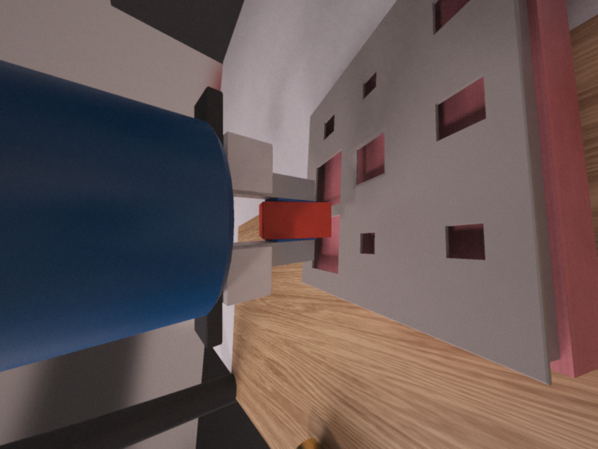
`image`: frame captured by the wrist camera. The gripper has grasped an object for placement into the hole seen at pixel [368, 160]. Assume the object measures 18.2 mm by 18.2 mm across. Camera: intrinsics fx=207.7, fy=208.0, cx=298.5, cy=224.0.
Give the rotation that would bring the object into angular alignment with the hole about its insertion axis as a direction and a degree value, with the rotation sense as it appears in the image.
anticlockwise 7.0 deg
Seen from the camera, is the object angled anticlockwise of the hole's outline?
No
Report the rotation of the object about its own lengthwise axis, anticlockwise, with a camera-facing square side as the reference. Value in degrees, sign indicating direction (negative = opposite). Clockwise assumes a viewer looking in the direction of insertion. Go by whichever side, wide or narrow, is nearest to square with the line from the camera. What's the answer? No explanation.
-0.3
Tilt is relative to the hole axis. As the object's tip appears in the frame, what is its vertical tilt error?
Tip tilted up
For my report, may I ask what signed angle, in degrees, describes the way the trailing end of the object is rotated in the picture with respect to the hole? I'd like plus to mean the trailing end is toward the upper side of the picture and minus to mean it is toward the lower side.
-7.7°
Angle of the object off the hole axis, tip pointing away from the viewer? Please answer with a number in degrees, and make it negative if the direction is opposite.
-4.2
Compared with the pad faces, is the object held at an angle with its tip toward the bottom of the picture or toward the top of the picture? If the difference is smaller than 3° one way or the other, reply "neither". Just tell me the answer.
neither
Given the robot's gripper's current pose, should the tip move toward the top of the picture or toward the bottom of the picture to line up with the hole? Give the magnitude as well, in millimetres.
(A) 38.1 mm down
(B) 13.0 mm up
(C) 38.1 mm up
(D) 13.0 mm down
C
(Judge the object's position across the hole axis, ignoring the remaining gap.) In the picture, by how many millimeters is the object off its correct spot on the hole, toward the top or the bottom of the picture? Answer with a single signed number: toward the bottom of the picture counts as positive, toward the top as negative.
+38.1 mm
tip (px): [324, 219]
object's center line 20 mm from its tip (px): [290, 220]
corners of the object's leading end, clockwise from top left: [319, 205], [331, 203], [331, 236], [319, 234]
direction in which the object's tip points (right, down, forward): [0.96, -0.01, 0.27]
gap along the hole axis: 24.1 mm
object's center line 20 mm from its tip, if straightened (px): [291, 215]
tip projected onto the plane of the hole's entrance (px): [359, 224]
